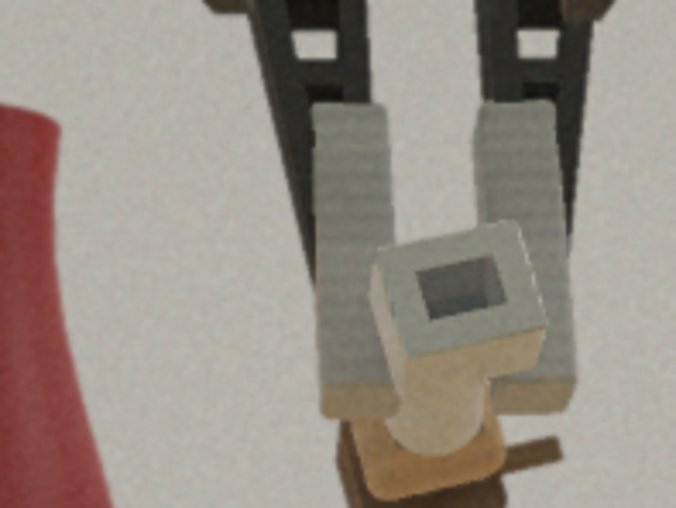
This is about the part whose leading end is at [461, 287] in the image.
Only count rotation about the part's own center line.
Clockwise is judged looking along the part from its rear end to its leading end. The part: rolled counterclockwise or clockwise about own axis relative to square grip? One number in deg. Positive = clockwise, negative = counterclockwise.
12.1

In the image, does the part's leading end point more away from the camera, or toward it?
Toward
